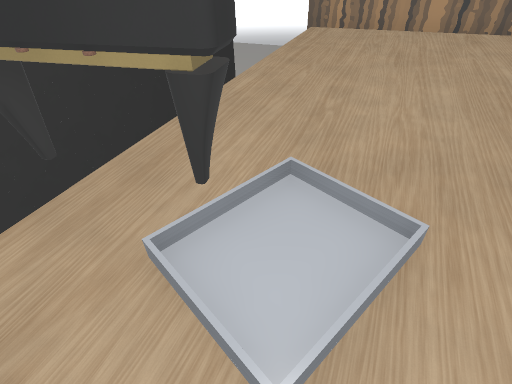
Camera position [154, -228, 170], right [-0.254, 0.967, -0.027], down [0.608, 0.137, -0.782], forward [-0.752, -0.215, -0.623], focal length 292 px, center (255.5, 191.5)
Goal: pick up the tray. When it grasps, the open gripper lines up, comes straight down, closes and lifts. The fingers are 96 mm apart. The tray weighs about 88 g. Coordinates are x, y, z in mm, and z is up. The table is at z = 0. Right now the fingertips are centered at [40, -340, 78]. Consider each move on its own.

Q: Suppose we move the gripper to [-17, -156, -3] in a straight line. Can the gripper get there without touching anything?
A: No

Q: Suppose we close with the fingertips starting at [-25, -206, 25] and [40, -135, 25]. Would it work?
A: No

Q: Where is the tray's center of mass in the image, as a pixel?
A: [285, 246]
